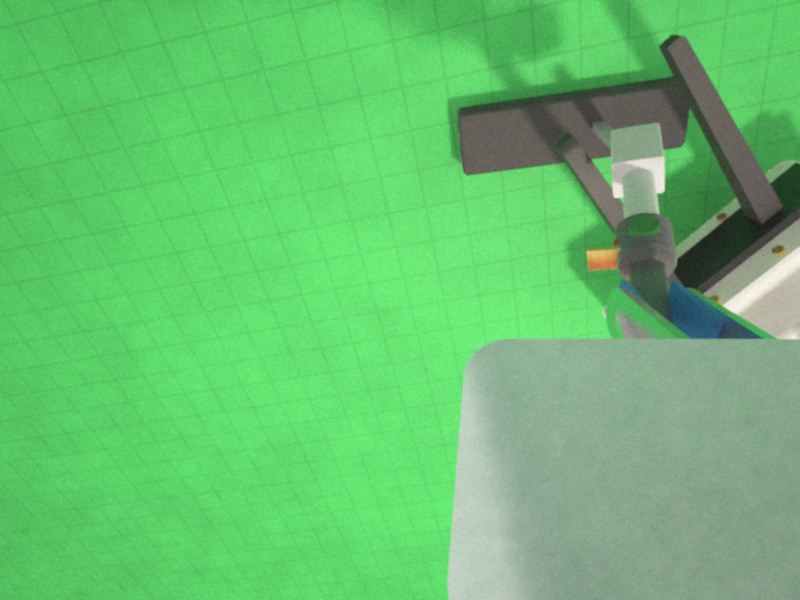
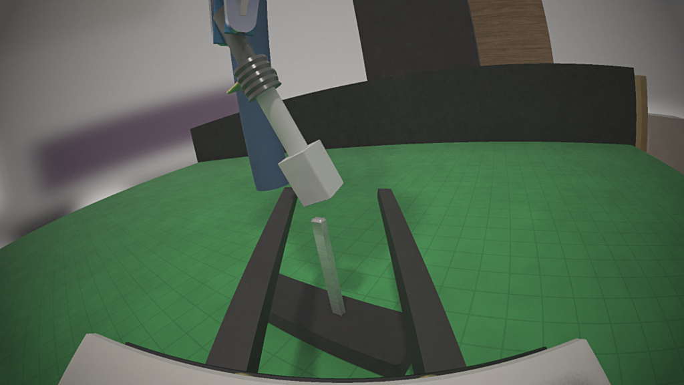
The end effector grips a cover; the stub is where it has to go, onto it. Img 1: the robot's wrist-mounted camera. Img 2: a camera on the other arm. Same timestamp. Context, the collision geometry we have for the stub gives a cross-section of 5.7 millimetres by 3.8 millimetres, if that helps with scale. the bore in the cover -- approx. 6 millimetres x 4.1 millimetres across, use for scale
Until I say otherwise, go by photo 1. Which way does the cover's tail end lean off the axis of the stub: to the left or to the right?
left
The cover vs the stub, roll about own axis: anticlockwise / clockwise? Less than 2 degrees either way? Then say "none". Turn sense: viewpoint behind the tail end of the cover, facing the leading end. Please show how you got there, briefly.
Across its leading end, its midline runs from [611, 147] to [659, 140]
Matched to the stub, that would run from [611, 144] to [659, 142]
So it's rolled about 8° anticlockwise
Answer: anticlockwise
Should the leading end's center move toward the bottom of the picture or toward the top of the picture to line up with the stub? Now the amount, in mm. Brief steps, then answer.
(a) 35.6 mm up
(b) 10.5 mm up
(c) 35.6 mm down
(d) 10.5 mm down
Leading end at [634, 143], stub at [637, 164]
Gap along the axis ≈ 6.5 mm
Pushed straight on, it lands at [629, 138]
Its miss has a component of 26.7 px toward the top of the picture
Scale that way ≈ 2.54 px/mm
Offset = 26.7 / 2.54 = 10.5 mm
Answer: d
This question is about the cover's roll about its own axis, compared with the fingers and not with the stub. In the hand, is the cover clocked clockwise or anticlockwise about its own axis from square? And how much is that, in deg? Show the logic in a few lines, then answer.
Across its leading end, its midline runs from [611, 147] to [659, 140]
Square in the fingers, that would run from [612, 140] to [657, 146]
So it's rolled about 20° anticlockwise
Answer: anticlockwise, 20 degrees
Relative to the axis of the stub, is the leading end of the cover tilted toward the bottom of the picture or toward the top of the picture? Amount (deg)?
up, 14 degrees
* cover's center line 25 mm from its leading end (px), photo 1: [638, 181]
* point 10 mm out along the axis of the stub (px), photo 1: [646, 173]
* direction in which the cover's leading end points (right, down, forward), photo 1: [0.24, -0.72, 0.66]
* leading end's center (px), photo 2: [323, 194]
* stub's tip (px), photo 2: [318, 218]
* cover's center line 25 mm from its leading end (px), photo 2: [296, 148]
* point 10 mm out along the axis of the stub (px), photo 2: [313, 196]
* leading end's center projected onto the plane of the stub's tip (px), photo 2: [326, 207]
